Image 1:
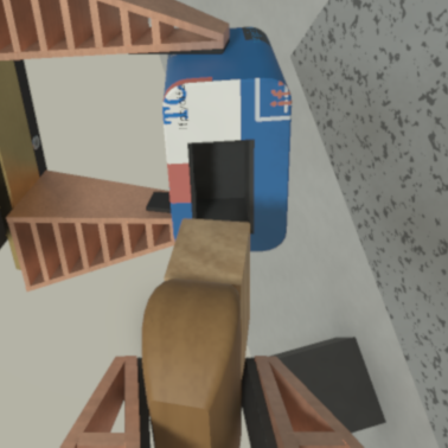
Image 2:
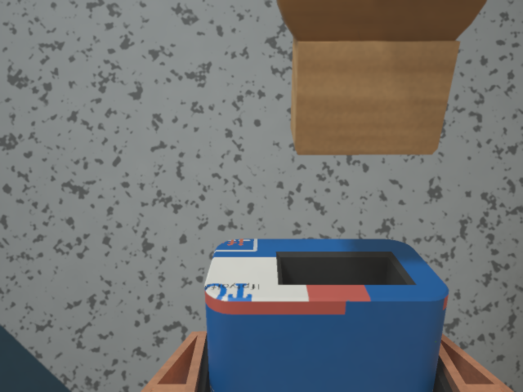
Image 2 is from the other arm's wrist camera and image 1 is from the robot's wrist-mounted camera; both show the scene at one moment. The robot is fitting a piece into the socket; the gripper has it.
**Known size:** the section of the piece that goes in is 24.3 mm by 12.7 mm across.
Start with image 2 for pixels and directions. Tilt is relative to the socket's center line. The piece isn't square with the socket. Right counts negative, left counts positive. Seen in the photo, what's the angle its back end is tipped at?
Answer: -2°

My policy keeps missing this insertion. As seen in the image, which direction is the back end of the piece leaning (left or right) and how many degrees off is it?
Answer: Right, 2 degrees

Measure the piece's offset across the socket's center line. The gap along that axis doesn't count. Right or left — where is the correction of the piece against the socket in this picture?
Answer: Left

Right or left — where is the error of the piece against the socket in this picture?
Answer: Right

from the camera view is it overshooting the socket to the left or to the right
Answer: to the right

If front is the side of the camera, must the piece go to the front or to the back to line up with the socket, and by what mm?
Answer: To the back, 2 mm.

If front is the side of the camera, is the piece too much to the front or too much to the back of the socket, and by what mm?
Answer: Too much to the front, 2 mm.

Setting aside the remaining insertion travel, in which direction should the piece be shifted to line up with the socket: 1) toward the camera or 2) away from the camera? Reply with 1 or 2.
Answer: 2

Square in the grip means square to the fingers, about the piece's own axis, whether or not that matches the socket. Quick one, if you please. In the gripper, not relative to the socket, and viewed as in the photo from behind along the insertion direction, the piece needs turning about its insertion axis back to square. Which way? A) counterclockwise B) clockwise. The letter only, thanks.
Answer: B

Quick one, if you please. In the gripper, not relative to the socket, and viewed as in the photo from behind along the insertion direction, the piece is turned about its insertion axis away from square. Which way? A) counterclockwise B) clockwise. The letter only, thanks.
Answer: A

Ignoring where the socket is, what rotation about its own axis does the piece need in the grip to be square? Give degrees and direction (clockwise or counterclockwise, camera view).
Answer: 7° clockwise

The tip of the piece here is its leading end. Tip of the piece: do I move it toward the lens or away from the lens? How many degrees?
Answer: Toward the lens, 10°

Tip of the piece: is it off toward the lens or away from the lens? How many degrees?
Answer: Away from the lens, 10°
